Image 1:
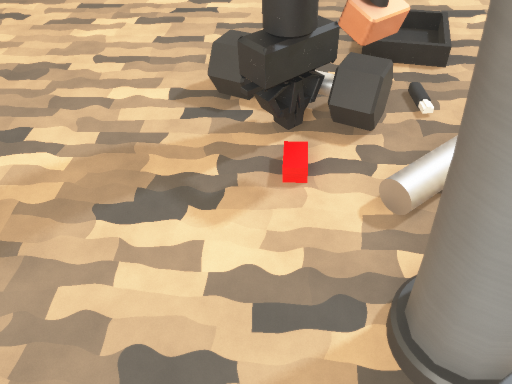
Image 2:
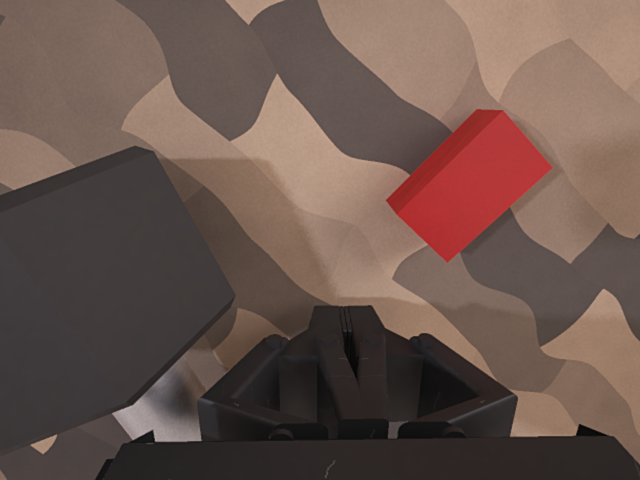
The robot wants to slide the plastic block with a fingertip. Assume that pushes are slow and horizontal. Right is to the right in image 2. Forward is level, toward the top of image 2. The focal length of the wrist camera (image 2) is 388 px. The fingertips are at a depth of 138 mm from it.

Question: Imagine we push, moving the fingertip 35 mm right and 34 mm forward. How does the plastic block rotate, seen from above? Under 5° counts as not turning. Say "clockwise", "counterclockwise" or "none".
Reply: counterclockwise
